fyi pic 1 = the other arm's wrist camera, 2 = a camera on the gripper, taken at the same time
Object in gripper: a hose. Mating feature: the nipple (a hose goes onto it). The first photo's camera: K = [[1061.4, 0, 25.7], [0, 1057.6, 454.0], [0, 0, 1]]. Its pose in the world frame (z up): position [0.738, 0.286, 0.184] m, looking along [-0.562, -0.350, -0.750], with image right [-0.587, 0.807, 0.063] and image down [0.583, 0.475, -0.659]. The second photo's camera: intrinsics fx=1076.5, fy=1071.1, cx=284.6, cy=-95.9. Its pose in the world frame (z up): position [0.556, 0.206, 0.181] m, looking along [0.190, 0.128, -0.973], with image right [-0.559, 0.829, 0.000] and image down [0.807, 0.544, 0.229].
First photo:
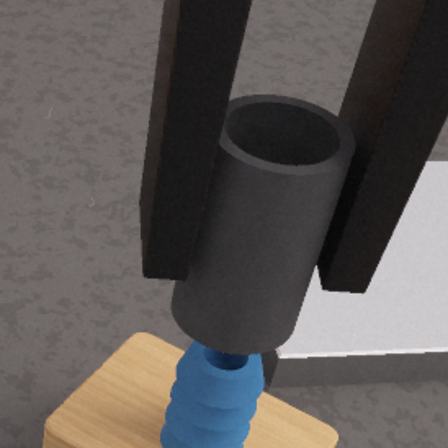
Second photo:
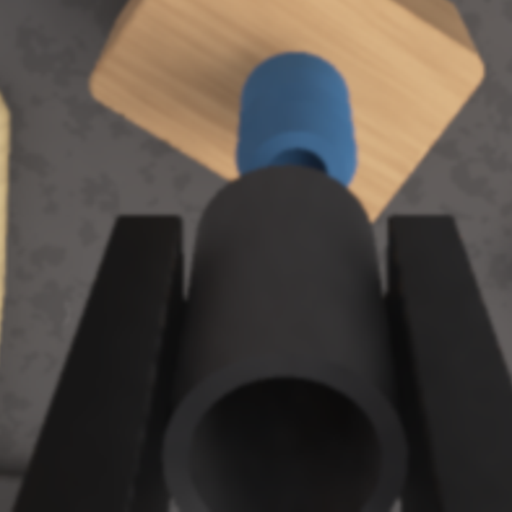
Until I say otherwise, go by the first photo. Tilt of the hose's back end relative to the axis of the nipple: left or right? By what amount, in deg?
0°

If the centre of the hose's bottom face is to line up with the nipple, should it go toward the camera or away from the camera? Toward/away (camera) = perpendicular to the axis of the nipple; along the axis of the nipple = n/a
Away

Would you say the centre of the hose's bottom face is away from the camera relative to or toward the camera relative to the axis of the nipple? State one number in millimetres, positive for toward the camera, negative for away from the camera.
2.8

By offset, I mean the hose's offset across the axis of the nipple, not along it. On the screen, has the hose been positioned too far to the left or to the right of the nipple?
It has been positioned too far to the left.

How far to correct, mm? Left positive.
-0.8 mm
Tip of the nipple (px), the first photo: (225, 354)
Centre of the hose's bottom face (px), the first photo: (232, 313)
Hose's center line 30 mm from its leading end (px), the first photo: (277, 150)
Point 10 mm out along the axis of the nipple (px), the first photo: (238, 310)
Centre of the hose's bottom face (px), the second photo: (285, 245)
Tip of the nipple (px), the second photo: (297, 177)
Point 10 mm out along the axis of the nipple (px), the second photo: (298, 219)
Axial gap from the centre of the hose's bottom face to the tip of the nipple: 11.3 mm
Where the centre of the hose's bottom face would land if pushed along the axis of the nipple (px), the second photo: (285, 195)
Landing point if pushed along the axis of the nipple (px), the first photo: (218, 364)
